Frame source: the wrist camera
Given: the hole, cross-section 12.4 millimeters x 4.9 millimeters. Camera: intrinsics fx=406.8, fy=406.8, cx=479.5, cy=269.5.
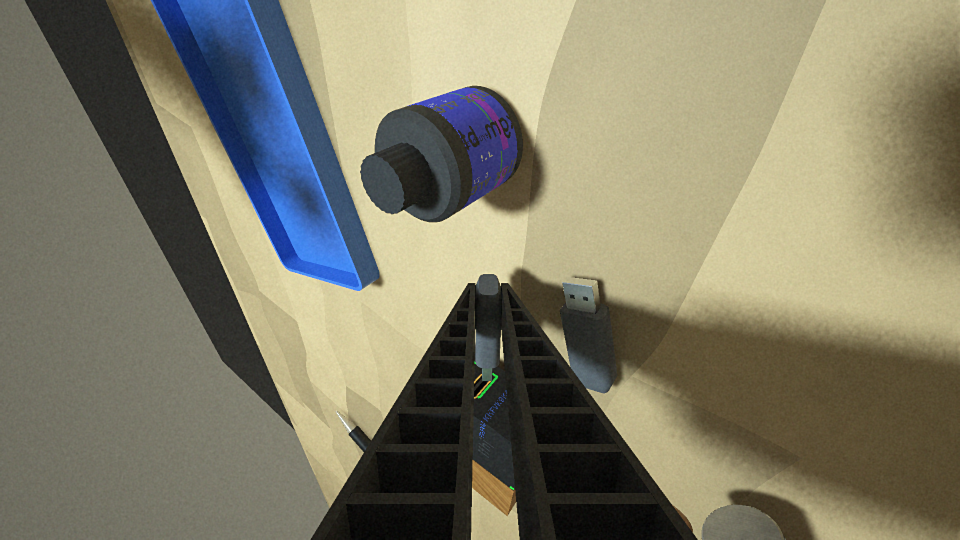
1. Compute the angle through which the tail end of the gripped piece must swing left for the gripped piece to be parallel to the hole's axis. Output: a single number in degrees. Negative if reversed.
-3
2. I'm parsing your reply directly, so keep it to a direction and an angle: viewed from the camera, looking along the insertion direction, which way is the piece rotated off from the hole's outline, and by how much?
counterclockwise 36°
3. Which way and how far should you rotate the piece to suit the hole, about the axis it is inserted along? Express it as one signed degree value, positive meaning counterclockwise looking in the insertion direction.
-36°
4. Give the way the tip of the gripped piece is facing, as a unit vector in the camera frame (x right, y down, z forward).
[0.00, 0.79, 0.61]
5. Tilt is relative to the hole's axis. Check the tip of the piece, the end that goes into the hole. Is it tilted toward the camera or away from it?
Toward the camera
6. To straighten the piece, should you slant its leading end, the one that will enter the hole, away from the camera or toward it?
away
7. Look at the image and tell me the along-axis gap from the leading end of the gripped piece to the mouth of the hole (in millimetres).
15.4 mm
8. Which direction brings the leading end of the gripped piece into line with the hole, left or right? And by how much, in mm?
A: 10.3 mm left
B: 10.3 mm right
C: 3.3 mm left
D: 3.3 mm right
C
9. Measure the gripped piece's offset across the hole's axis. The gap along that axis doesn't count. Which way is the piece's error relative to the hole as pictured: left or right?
Right
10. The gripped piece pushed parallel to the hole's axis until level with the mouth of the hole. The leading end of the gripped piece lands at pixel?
(484, 390)
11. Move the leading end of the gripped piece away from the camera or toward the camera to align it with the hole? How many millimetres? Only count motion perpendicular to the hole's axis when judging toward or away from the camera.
away, 1.9 mm
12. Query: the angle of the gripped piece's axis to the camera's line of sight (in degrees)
39 deg
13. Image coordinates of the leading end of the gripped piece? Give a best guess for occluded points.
(487, 370)
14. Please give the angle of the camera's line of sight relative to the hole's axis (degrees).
35 deg
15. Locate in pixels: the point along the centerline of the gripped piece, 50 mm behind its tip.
(488, 285)
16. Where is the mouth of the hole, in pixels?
(478, 385)
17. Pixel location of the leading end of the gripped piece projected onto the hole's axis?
(480, 366)
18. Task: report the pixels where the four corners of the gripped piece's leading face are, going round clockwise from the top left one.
(482, 360), (491, 360), (492, 381), (482, 381)
